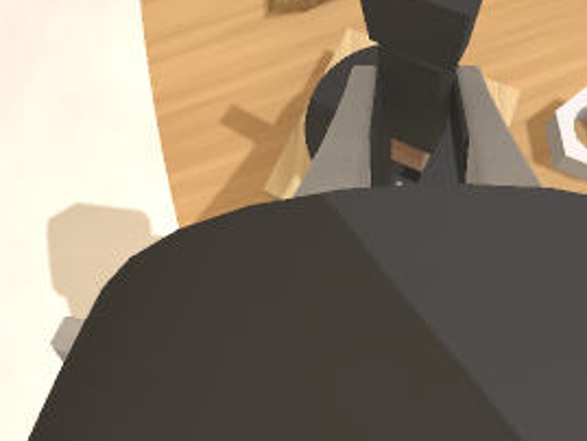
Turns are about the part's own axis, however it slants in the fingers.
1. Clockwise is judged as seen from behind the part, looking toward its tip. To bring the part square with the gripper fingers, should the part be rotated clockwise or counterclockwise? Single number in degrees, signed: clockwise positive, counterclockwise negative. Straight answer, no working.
-25.7

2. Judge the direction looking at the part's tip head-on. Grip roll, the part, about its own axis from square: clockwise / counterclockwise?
counterclockwise

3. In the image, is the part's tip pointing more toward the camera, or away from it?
away

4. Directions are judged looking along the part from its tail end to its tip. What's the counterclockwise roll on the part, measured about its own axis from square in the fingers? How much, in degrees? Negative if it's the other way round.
-25.7
